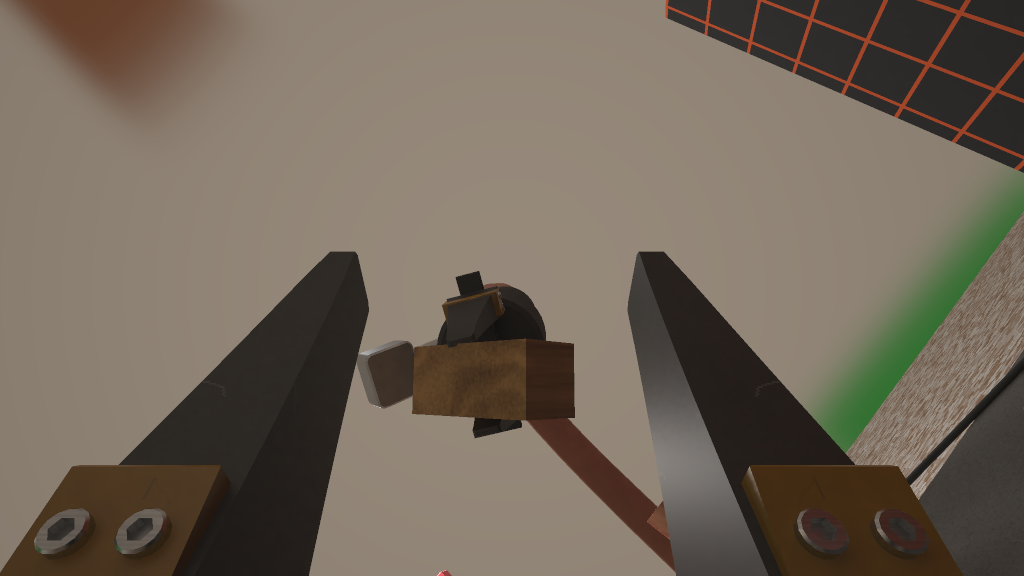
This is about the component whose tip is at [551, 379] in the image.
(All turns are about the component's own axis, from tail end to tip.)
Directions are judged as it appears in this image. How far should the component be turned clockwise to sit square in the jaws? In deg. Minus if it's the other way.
-23
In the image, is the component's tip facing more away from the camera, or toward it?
toward
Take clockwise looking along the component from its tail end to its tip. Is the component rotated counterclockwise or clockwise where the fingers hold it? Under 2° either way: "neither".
counterclockwise
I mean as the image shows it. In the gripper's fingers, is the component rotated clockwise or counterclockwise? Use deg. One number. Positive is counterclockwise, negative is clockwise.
-23
